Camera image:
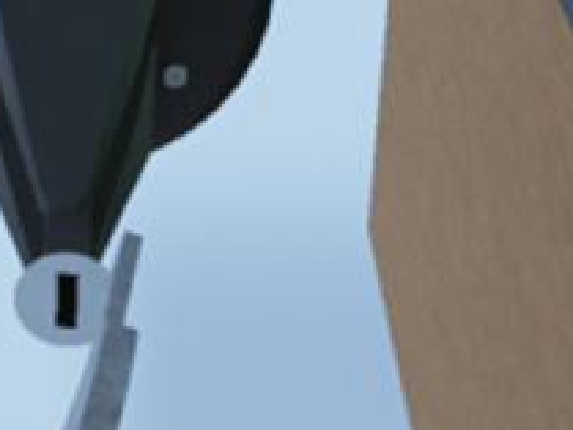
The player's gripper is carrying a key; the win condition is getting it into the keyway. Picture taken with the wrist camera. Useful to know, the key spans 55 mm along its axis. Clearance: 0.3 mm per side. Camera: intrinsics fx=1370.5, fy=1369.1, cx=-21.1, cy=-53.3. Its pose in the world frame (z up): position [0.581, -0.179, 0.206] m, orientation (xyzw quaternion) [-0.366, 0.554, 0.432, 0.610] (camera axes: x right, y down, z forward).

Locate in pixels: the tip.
(128, 246)

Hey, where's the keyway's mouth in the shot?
(66, 300)

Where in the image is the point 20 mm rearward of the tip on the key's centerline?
(106, 338)

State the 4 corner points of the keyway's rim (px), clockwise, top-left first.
(56, 272), (79, 273), (76, 328), (54, 327)

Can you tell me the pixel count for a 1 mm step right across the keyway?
8.2

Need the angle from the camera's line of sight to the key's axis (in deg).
30

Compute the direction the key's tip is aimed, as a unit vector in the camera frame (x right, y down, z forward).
[0.22, -0.28, 0.93]

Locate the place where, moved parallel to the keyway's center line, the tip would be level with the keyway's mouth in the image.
(128, 241)

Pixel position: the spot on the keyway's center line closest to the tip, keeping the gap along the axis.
(66, 305)

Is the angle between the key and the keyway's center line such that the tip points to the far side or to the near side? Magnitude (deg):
1° to the far side

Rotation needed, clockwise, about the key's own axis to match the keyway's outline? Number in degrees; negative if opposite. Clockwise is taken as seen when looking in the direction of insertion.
-15

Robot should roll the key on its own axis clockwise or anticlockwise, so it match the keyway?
anticlockwise

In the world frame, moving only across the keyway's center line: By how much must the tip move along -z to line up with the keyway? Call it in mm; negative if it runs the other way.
-8

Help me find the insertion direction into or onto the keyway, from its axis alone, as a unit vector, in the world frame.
[0.63, 0.78, 0.03]

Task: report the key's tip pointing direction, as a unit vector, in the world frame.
[0.60, 0.79, -0.12]

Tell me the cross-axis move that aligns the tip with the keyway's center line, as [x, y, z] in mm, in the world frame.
[-6.3, 4.8, 7.7]

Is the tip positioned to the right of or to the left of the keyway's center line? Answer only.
Right

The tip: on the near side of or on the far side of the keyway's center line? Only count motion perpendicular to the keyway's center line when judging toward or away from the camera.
Near side

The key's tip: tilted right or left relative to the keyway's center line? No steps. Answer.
Right

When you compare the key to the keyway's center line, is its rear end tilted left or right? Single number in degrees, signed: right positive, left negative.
-9

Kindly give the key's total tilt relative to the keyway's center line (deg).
9
